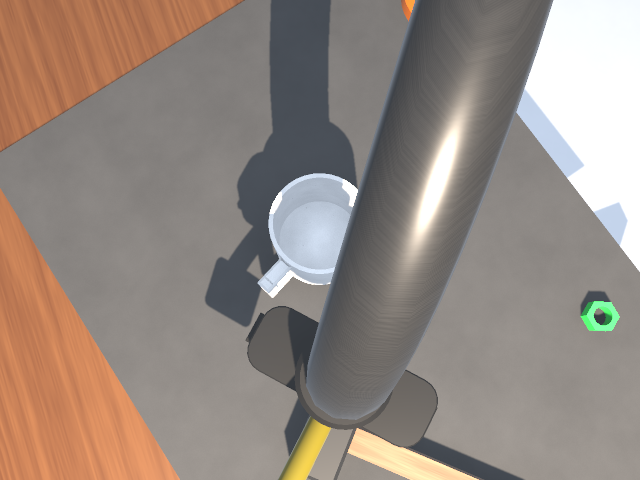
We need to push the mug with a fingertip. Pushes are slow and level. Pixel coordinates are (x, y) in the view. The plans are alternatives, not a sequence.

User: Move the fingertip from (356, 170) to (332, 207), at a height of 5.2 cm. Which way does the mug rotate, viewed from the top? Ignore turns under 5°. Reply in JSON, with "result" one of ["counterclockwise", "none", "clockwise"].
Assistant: {"result": "none"}

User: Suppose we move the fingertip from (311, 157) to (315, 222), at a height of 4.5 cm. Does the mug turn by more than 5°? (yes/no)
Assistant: no
